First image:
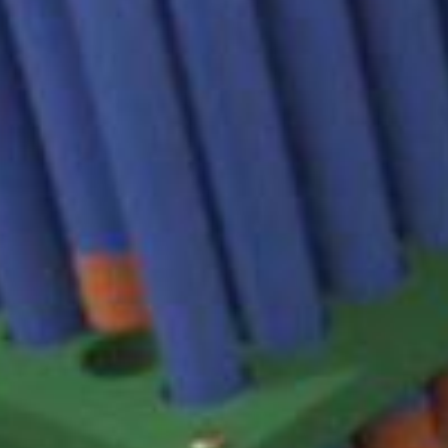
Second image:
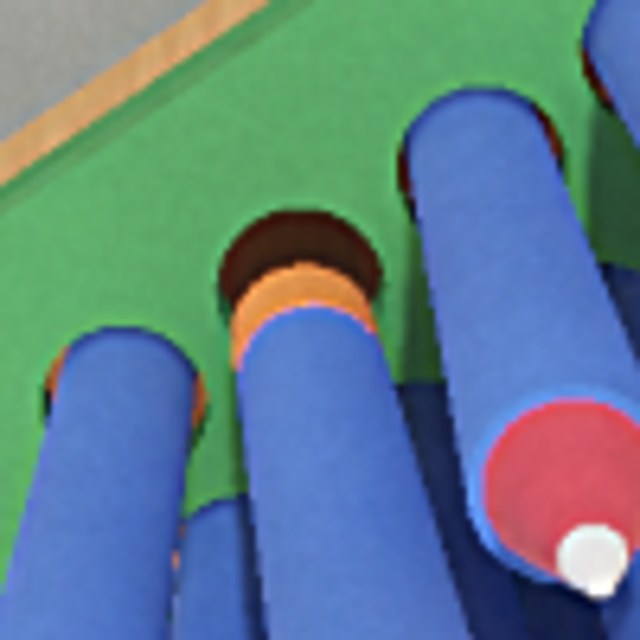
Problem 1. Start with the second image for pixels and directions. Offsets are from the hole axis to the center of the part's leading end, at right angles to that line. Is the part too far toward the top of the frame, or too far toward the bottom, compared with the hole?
Too far toward the bottom
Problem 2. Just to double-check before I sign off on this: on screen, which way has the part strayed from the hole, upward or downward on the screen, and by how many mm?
Downward, 1.8 mm
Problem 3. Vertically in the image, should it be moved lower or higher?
Higher
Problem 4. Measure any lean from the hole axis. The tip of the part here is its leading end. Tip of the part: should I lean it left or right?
Right.
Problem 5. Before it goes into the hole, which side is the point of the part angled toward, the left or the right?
It's angled toward the left.
